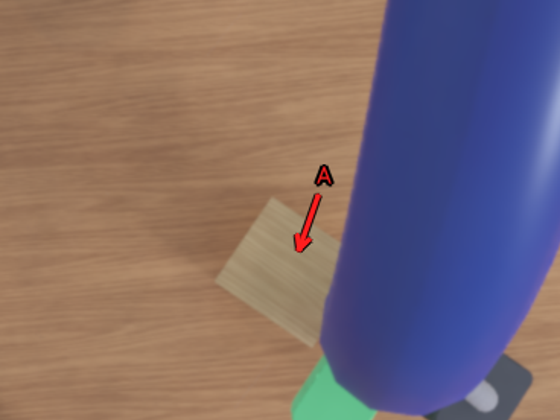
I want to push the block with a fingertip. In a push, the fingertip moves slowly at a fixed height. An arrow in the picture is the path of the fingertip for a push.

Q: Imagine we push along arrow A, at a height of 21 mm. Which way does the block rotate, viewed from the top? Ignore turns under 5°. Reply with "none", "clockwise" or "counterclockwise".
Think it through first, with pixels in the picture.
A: The push goes from (317, 196) to (299, 249).
In the picture, it goes mostly down.
The center of mass is at (291, 273).
The push's line passes through the center of mass.
Pushing down, through the center of mass, slides it with almost no turn.
Answer: none
